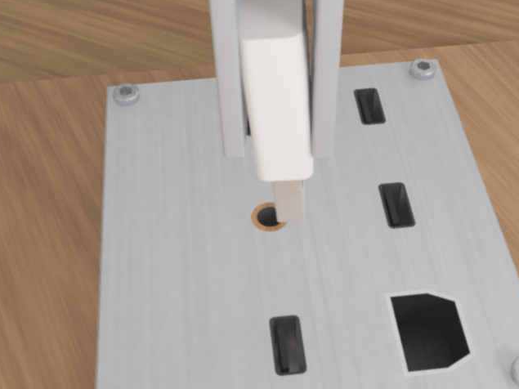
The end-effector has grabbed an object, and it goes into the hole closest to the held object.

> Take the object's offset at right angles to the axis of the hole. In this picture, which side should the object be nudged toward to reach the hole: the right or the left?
It should be nudged toward the left.

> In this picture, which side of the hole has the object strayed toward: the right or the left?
It has strayed toward the right.

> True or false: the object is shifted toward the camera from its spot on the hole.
False

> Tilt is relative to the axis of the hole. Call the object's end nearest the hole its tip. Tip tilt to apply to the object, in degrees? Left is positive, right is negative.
+4°

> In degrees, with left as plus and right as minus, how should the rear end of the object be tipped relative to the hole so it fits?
-4°

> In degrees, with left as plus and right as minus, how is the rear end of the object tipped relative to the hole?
+4°

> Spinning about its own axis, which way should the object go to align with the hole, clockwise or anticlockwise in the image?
It should go anticlockwise.
